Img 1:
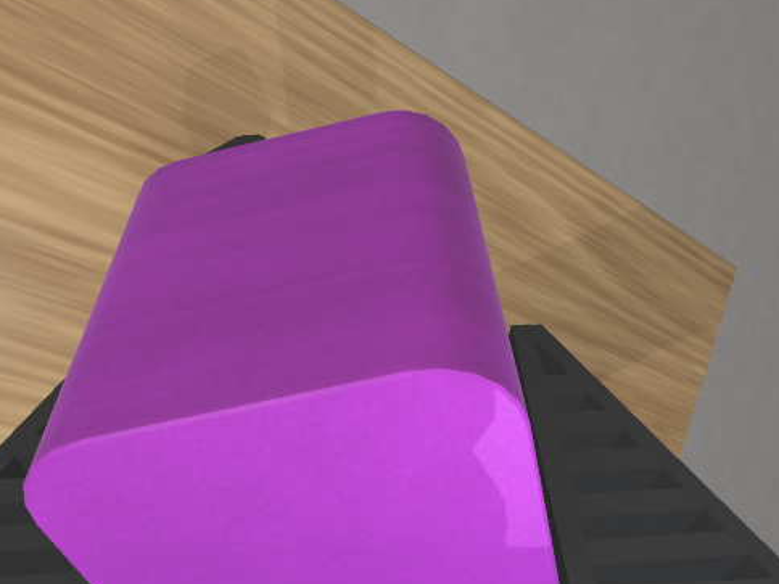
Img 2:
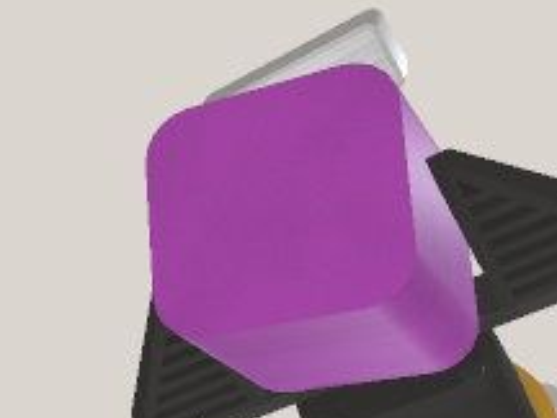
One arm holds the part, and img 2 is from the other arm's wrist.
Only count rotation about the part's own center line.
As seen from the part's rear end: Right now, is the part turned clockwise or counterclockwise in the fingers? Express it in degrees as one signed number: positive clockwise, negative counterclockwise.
-15

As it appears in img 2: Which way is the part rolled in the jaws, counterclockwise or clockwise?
Clockwise
